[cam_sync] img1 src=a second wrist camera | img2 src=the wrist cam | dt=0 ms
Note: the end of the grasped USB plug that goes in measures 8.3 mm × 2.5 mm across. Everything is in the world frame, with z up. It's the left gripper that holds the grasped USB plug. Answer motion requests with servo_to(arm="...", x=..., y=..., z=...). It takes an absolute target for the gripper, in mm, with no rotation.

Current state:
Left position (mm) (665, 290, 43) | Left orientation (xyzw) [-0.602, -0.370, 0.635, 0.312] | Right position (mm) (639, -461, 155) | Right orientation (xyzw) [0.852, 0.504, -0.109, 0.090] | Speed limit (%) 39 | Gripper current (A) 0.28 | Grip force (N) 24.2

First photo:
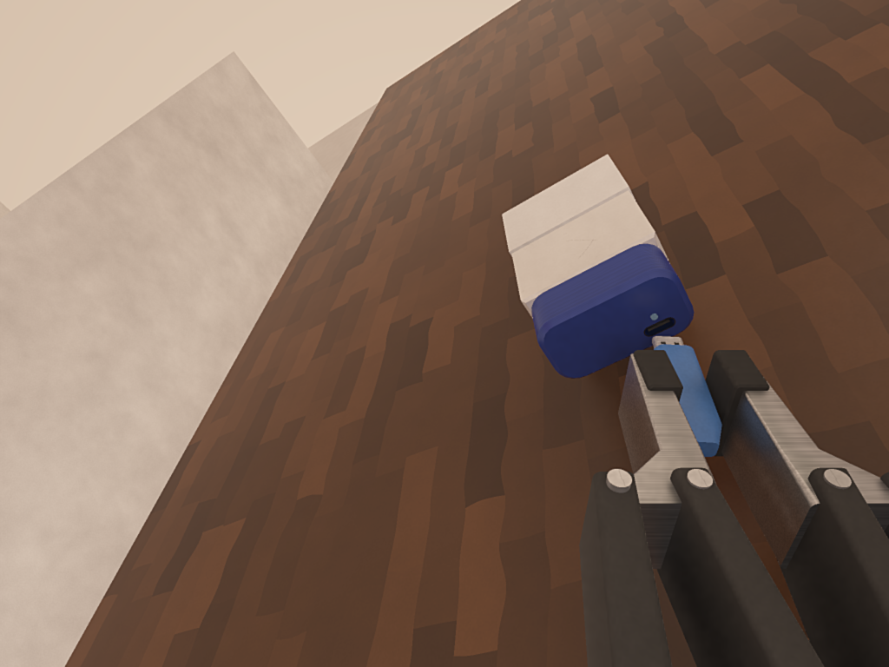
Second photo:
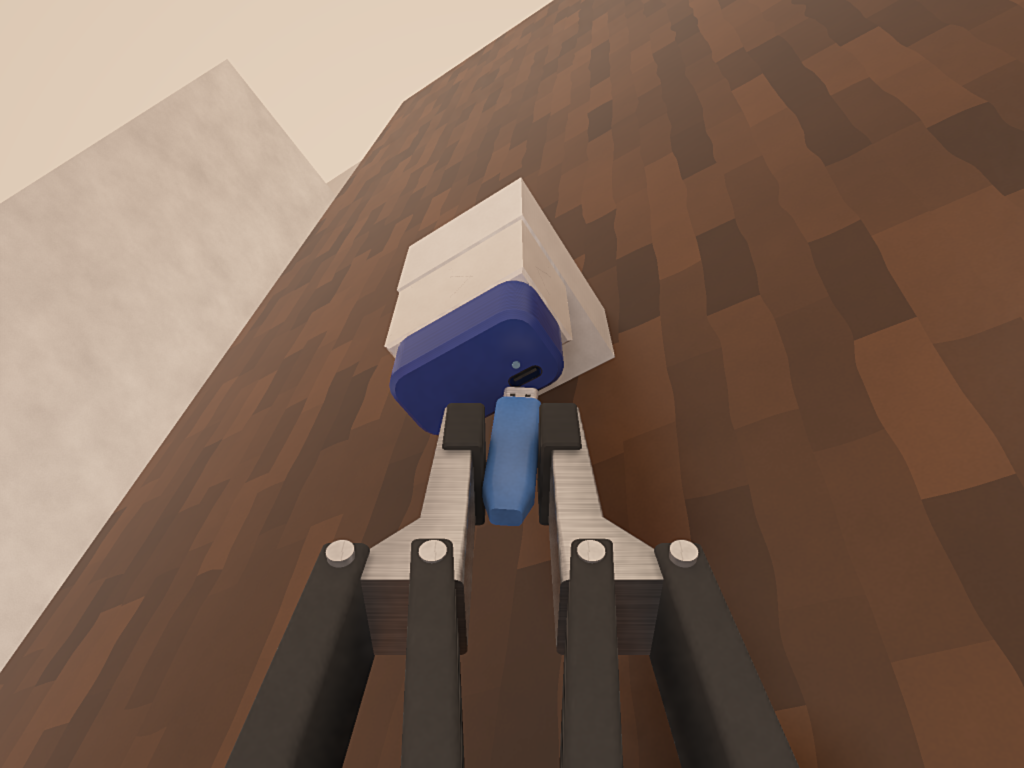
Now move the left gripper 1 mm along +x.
servo_to(arm="left", x=666, y=290, z=43)
